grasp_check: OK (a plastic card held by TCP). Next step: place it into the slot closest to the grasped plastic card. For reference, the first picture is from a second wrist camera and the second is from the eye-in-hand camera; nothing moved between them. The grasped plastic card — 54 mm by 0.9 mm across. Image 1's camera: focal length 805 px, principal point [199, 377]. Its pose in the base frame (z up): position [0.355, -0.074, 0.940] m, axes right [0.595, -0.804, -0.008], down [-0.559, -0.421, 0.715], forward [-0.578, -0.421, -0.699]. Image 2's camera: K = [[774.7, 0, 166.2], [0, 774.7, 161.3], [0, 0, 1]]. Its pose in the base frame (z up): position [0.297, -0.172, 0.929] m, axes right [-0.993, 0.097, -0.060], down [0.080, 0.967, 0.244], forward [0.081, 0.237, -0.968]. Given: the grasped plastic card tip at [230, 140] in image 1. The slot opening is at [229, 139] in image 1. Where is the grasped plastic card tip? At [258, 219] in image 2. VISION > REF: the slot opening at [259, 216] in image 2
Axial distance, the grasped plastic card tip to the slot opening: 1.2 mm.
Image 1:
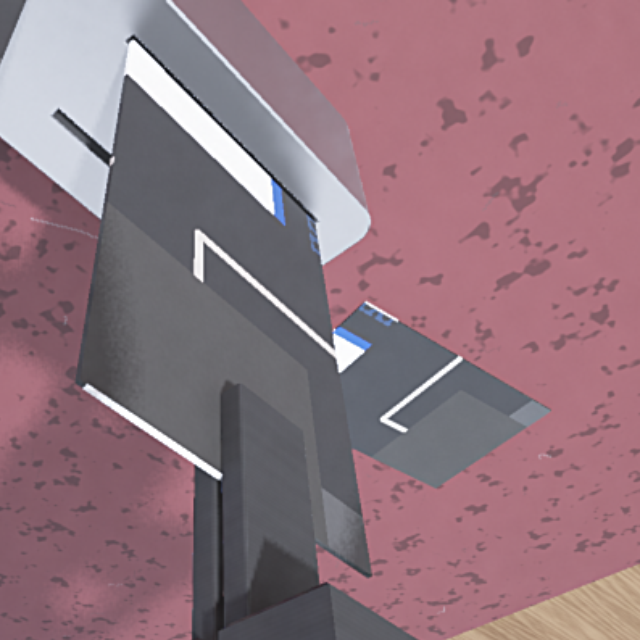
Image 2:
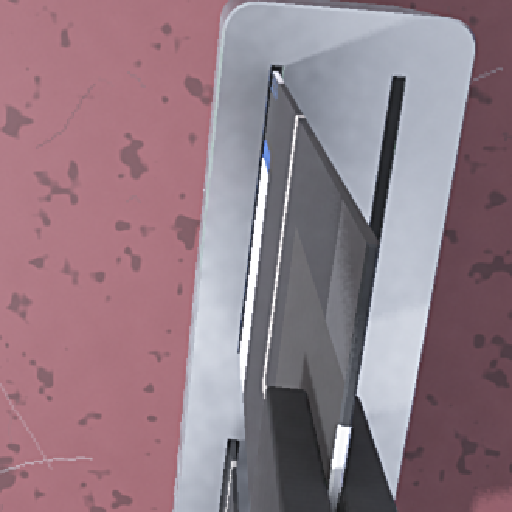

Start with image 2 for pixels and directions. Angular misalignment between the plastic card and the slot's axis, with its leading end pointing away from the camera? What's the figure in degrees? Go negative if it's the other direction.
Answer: 0
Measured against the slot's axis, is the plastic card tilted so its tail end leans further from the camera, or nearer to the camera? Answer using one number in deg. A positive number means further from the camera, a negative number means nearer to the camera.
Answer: 0
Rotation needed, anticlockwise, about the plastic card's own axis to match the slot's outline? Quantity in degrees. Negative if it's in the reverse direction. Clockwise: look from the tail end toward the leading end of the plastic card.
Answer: 0
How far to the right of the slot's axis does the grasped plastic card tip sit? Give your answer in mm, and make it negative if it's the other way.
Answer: 0
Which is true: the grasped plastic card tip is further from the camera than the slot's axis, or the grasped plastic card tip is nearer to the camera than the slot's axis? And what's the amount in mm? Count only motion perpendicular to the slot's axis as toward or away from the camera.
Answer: 0 mm
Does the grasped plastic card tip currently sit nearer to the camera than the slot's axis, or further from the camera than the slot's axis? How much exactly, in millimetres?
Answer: 0 mm
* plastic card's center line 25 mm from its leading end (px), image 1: [233, 212]
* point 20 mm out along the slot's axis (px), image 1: [232, 195]
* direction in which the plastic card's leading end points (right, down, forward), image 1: [0.01, -0.71, 0.70]
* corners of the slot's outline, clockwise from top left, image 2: [271, 67], [283, 68], [249, 352], [238, 350]
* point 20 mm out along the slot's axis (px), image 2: [266, 255]
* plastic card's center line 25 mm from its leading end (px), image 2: [266, 272]
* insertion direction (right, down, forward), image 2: [0.06, -0.24, 0.97]
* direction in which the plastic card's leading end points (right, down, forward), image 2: [0.06, -0.24, 0.97]
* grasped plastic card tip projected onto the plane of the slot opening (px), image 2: [257, 217]
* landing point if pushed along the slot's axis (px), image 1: [230, 137]
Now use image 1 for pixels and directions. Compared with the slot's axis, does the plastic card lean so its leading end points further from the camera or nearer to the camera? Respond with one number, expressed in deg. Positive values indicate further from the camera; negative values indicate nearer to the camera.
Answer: 0
